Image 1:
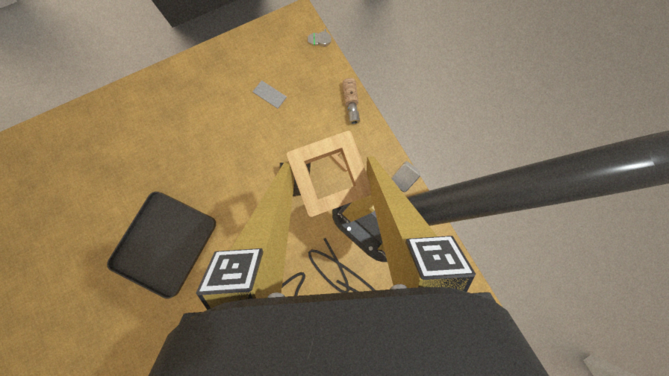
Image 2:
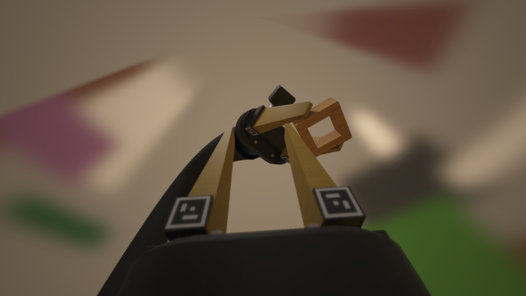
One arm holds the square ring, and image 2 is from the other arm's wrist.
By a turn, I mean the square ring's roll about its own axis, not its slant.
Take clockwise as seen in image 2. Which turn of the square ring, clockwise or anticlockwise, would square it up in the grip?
anticlockwise

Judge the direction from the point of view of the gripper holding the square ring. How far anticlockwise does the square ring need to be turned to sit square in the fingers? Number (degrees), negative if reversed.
-16

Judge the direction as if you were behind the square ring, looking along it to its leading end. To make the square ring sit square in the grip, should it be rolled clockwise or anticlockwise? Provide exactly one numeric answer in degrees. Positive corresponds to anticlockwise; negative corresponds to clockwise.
-16

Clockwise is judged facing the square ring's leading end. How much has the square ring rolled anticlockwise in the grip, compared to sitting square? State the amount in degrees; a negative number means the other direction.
-16

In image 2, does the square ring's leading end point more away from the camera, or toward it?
toward
